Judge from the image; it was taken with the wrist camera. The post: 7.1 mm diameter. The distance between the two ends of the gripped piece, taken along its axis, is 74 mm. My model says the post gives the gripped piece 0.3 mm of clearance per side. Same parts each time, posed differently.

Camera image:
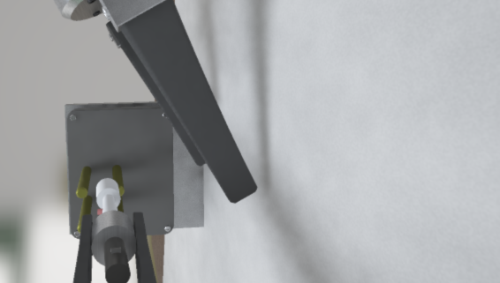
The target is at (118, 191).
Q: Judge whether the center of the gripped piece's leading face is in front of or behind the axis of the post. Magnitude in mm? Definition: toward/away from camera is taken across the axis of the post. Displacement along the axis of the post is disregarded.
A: In front, 7.0 mm
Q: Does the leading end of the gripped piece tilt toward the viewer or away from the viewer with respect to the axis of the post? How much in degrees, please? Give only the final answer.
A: Toward, 4.4 degrees
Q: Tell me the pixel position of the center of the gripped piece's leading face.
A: (107, 188)

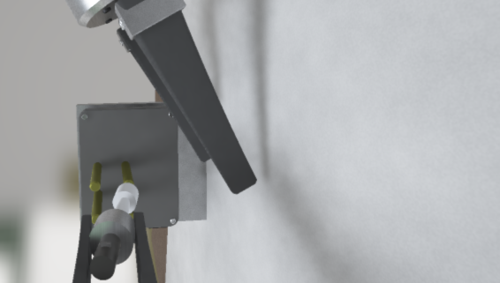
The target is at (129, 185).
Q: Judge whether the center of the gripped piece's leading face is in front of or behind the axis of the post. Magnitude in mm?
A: In front, 6.1 mm
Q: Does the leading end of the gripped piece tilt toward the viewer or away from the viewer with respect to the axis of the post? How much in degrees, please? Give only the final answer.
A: Away, 1.9 degrees
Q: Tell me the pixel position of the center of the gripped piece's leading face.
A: (127, 193)

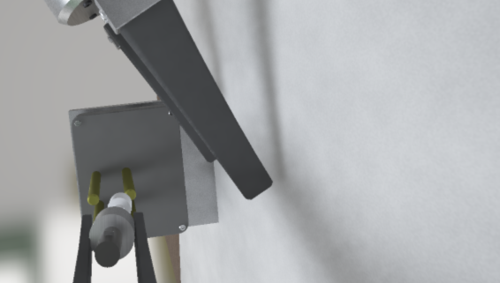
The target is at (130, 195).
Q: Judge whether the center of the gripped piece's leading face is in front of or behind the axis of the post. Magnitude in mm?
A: Behind, 0.1 mm
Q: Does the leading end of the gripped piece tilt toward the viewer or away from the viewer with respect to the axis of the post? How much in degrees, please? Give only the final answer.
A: Away, 9.5 degrees
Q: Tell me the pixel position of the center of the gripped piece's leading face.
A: (120, 203)

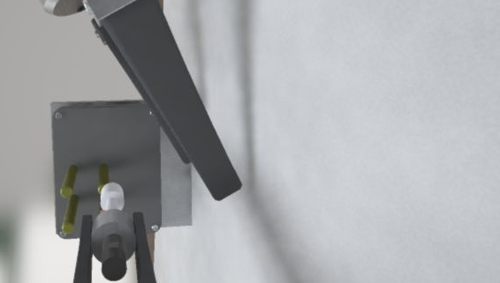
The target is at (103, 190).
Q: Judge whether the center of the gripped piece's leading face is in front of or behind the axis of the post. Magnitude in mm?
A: In front, 1.8 mm
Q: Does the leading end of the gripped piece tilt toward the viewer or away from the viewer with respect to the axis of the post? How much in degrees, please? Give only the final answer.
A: 0.0 degrees
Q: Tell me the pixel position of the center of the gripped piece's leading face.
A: (112, 193)

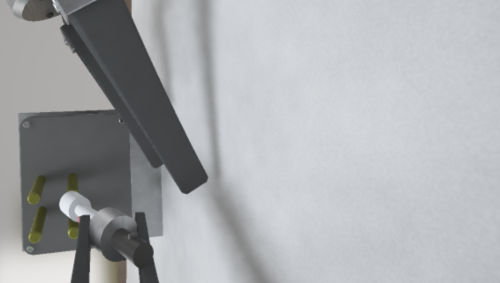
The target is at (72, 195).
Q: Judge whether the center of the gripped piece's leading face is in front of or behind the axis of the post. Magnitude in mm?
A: 0.0 mm
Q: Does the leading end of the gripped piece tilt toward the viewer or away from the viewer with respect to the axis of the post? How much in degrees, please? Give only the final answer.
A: Toward, 0.3 degrees
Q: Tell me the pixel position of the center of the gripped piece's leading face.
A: (70, 202)

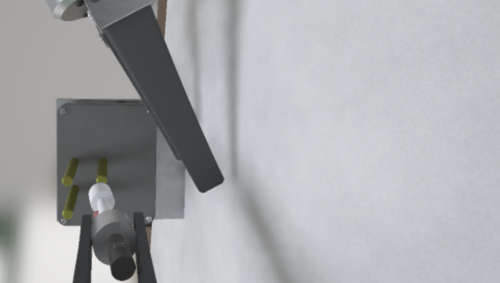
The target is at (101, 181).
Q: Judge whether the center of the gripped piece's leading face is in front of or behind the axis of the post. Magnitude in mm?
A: In front, 3.0 mm
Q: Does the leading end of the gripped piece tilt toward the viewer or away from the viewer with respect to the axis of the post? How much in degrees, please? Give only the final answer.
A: Away, 0.6 degrees
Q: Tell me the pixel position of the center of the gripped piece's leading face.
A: (99, 193)

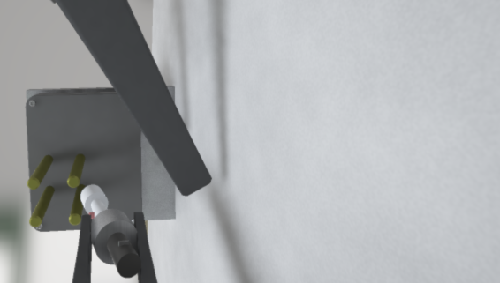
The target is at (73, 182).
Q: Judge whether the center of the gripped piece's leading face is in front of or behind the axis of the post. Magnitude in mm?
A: Behind, 5.1 mm
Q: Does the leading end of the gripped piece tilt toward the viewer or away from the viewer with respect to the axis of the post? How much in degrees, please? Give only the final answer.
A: Away, 5.2 degrees
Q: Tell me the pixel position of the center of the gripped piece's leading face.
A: (91, 195)

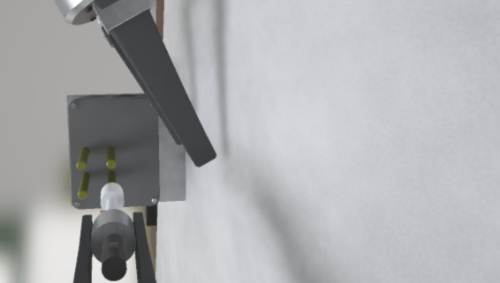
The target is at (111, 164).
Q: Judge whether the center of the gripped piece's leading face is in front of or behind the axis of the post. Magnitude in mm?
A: 0.0 mm
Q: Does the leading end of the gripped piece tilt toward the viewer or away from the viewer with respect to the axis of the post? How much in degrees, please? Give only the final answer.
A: 0.0 degrees
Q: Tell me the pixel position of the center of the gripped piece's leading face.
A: (112, 193)
